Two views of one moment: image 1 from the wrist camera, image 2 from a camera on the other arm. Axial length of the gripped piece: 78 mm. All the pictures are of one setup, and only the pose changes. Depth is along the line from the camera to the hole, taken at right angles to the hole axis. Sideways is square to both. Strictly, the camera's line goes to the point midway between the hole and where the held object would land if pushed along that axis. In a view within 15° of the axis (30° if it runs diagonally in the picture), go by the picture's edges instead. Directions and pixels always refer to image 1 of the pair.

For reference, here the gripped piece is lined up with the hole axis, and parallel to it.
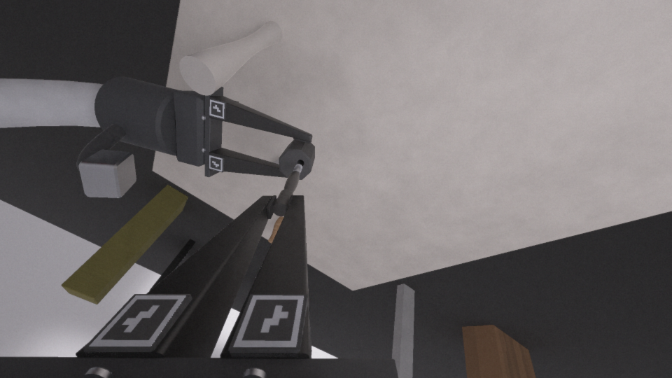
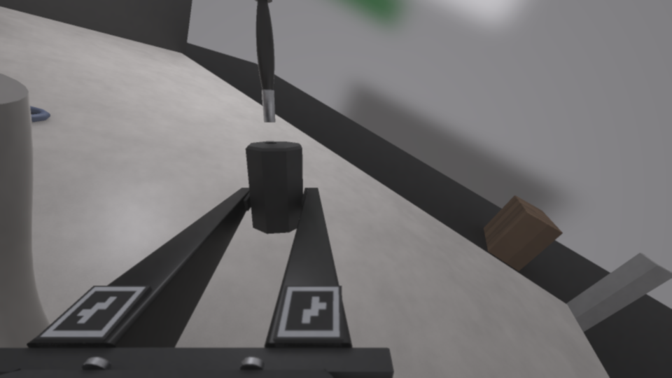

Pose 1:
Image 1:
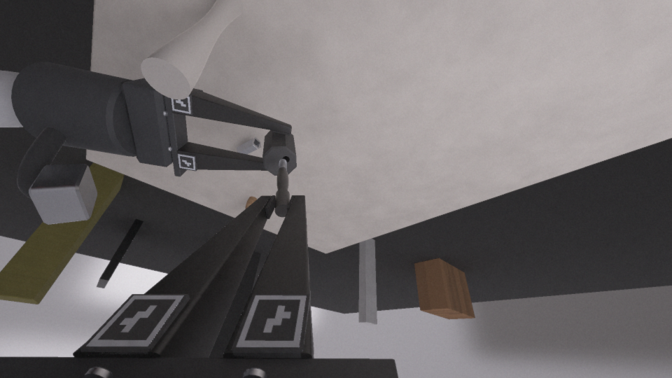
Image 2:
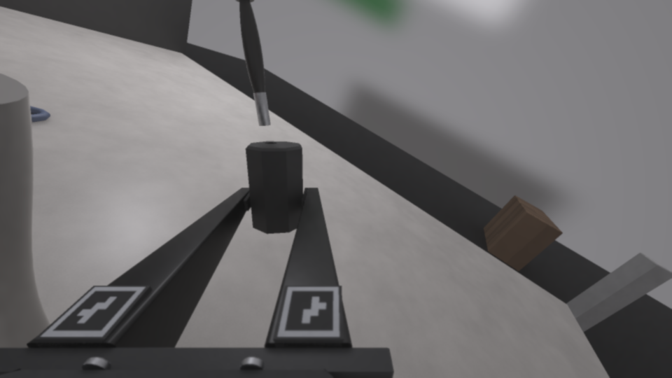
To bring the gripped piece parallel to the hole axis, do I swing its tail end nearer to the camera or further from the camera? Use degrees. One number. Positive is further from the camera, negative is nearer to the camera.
6

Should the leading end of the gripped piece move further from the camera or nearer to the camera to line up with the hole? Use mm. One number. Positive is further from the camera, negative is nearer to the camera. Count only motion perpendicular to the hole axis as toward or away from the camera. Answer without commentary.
2
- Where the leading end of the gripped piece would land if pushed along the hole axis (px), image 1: [282, 157]
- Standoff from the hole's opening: 10 mm

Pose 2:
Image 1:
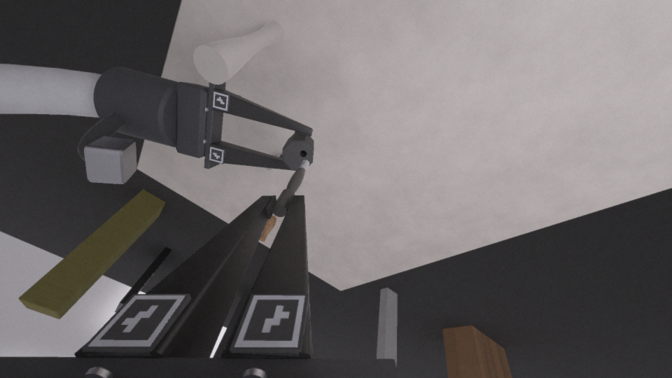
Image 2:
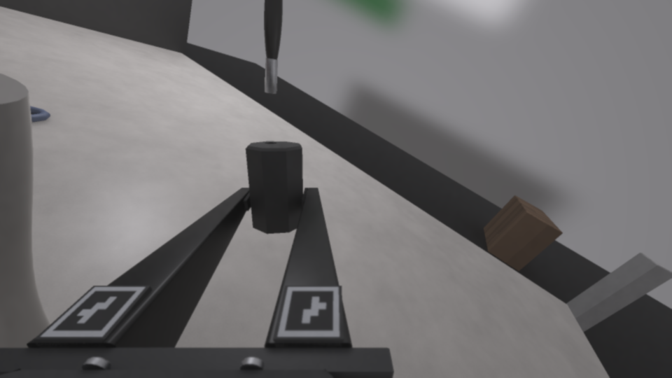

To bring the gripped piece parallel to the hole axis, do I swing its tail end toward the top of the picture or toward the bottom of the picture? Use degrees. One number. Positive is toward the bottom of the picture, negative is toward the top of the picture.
-5

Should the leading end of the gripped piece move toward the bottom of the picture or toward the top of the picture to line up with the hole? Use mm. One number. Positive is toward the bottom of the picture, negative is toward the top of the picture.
-1
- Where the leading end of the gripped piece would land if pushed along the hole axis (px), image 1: [307, 155]
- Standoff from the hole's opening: 28 mm

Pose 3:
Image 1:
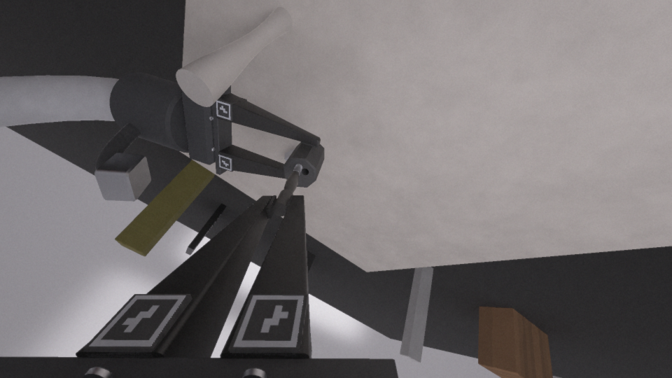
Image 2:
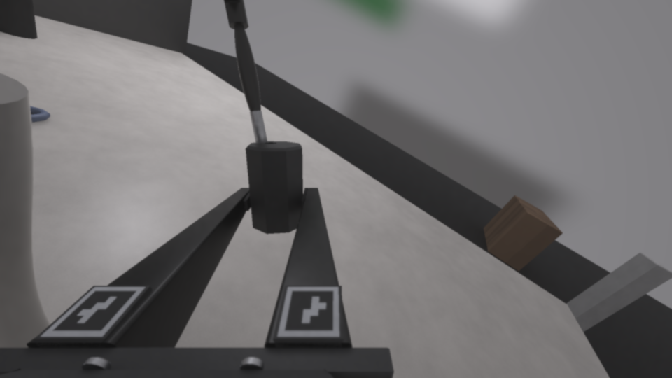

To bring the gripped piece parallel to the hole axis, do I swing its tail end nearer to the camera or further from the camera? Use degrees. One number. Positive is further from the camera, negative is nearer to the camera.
10

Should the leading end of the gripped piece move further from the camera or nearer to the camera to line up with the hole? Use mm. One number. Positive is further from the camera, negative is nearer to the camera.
2
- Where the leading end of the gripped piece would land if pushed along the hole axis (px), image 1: [299, 166]
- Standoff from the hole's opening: 1 mm
